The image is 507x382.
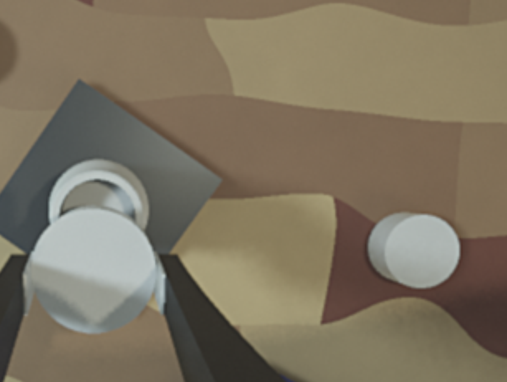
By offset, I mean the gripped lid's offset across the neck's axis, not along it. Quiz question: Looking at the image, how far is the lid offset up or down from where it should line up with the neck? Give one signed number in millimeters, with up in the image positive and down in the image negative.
-14.9 mm
